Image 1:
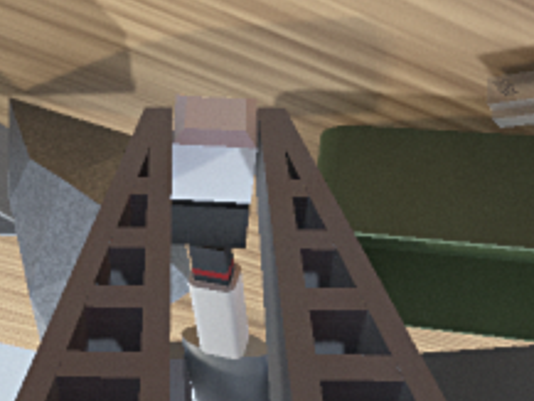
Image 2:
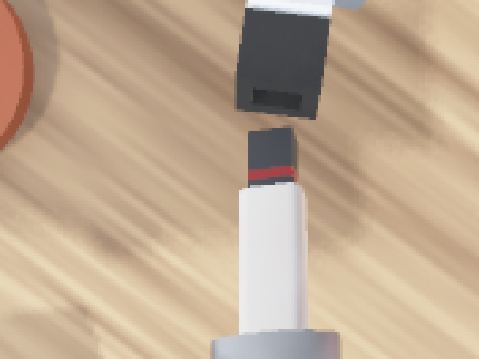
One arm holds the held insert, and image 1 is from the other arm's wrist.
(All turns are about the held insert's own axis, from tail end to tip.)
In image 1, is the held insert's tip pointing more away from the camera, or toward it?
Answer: toward
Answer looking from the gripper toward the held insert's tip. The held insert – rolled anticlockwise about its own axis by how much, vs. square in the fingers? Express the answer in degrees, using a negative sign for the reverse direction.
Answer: 14
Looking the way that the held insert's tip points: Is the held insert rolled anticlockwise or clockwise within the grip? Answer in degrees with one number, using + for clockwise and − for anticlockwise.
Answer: -14
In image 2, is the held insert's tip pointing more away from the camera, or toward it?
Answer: away
